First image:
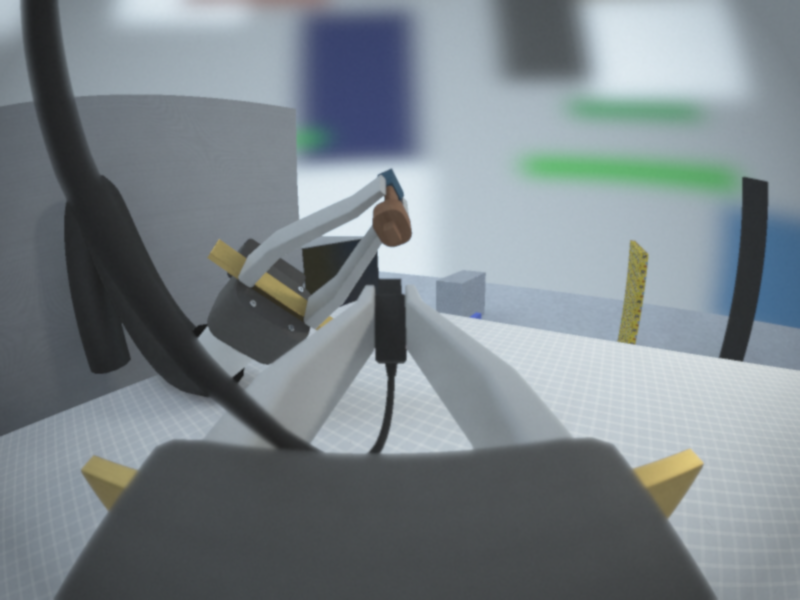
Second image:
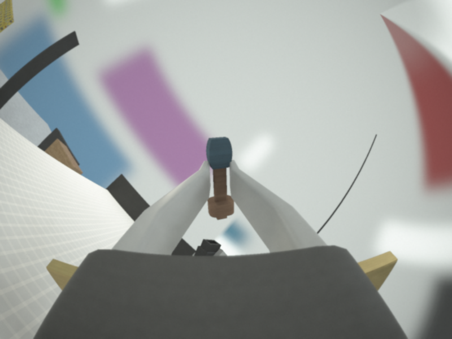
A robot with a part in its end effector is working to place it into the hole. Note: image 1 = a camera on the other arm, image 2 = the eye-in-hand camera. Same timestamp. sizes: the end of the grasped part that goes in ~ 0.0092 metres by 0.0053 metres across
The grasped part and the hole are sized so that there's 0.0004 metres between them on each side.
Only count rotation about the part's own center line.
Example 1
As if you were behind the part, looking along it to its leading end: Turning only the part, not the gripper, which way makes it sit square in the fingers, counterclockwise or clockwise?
Clockwise
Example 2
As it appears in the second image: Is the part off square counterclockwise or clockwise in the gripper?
Counterclockwise
